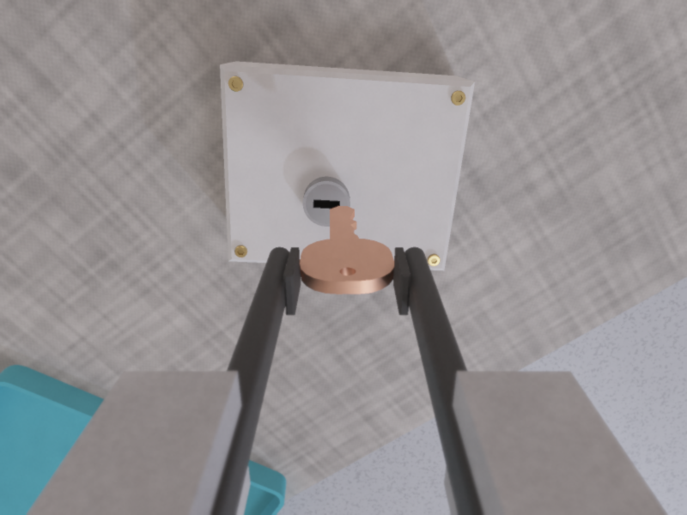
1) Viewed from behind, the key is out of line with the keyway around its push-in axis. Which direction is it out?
Counterclockwise
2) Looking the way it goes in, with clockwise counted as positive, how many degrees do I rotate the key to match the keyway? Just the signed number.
+4
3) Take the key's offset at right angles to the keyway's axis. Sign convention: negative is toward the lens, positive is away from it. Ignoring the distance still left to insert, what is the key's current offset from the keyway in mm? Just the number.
-3
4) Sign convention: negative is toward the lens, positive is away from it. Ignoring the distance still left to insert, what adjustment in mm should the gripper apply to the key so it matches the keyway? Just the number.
3
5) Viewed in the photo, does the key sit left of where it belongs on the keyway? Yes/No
No
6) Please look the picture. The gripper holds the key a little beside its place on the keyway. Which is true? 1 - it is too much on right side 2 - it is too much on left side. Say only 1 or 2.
1
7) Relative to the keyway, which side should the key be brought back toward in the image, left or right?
Left
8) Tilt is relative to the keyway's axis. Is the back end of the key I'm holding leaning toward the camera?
No.
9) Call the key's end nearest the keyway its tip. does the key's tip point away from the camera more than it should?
no
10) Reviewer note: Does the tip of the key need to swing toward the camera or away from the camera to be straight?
The tip needs to swing 3° away from the camera.
